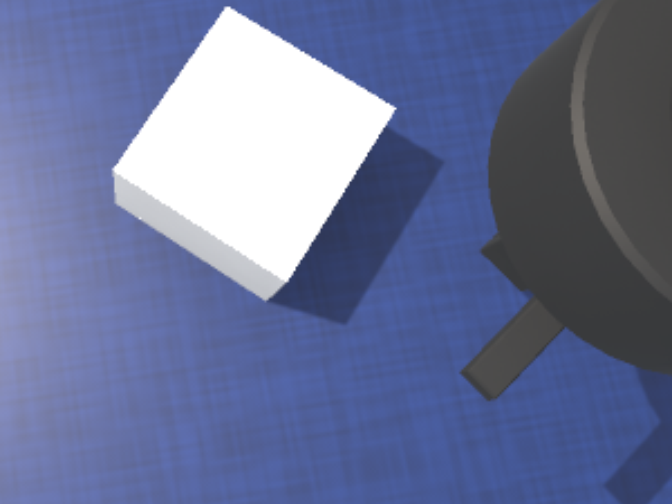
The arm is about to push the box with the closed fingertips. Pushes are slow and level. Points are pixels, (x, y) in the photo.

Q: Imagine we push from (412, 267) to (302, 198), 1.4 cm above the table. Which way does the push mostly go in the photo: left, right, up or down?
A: left

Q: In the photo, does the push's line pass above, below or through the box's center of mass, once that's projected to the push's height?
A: Through it

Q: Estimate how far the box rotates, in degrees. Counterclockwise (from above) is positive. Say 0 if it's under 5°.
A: 0
